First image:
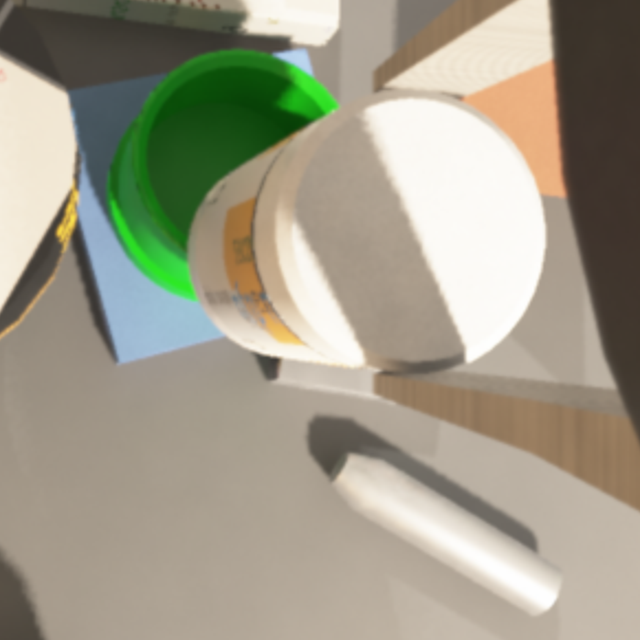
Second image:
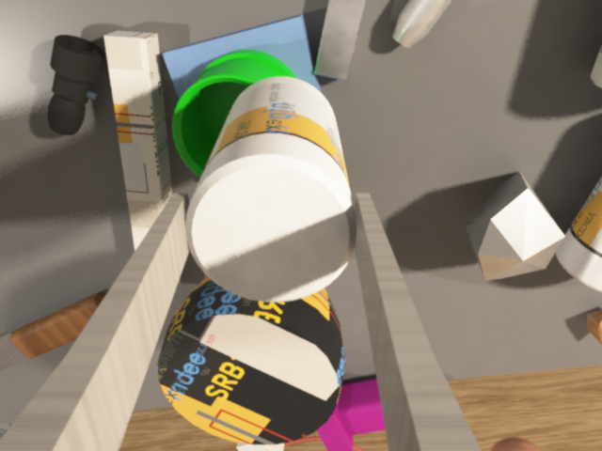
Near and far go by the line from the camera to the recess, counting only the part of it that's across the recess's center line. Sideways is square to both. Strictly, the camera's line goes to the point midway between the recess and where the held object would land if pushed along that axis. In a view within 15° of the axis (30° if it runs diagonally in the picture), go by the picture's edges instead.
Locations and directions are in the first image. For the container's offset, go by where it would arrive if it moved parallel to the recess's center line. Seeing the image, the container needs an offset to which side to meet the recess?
The left
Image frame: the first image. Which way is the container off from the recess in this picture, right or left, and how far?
Right, 7.0 mm
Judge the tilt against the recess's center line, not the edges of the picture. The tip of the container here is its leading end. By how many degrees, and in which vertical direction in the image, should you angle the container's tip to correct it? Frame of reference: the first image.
6° down
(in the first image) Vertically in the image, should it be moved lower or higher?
Higher
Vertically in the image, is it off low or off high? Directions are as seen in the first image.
Low
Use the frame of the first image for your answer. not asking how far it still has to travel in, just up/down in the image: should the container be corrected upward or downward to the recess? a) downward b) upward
b
